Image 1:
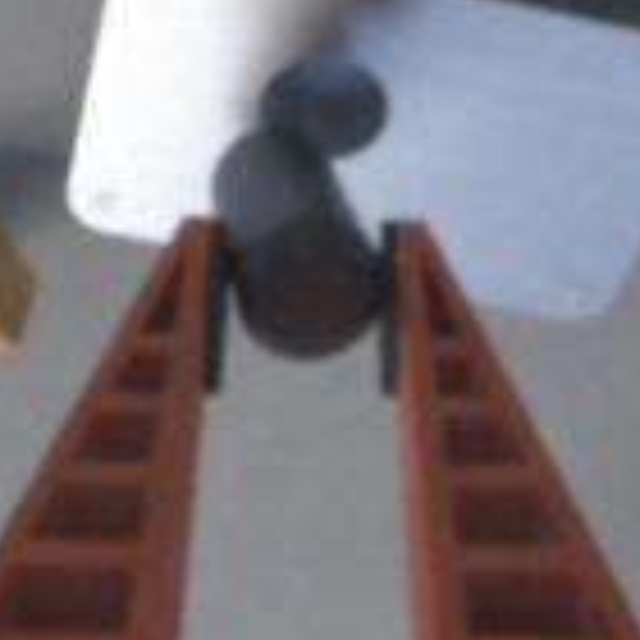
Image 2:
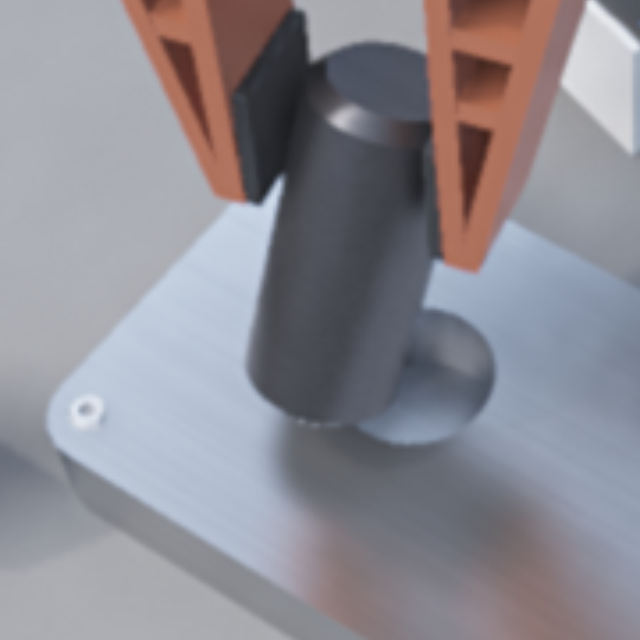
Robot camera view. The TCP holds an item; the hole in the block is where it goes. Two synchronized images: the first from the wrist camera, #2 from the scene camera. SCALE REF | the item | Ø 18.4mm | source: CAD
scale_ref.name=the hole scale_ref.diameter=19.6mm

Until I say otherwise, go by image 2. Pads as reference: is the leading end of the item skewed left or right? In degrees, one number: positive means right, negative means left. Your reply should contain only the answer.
-9
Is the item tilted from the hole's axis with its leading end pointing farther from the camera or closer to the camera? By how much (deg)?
closer, 14°
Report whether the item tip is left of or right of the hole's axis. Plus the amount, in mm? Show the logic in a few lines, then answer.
Leading end at [319, 383], hole at [414, 373]
Gap along the axis ≈ 6.4 mm
Pushed straight in, it lands at [325, 412]
Its miss has a component of 94.4 px left
Scale that way ≈ 8.43 px/mm
Offset = 94.4 / 8.43 = 11.2 mm
So: left, 11.2 mm
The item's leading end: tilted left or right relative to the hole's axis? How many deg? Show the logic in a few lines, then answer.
Leading end at [319, 383]
30 mm back along its center line: [370, 177]
If it were straight, that would be at [287, 228]
The difference has a component of 90.5 px right
At about 9.45 px/mm, that's 90.5 / 9.45 = 9.6 mm
Its back end leans asin(9.6 / 30) = 19° that way, so its leading end points left
So: left, 19°
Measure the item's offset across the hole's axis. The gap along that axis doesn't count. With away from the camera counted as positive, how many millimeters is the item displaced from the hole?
-3.3 mm
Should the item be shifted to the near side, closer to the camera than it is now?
No
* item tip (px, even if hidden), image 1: [270, 182]
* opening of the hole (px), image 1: [323, 110]
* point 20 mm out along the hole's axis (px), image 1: [323, 197]
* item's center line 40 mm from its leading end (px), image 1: [309, 286]
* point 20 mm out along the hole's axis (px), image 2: [400, 276]
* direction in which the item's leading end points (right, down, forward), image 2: [-0.25, 0.75, 0.61]
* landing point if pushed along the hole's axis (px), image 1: [271, 155]
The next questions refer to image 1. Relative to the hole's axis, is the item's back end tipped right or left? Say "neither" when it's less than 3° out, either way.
right
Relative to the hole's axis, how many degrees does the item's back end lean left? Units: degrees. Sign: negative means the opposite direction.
-8
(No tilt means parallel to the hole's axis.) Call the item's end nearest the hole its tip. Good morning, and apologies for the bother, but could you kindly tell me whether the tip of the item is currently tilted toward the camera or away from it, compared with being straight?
Away
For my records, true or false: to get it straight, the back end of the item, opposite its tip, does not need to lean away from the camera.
False
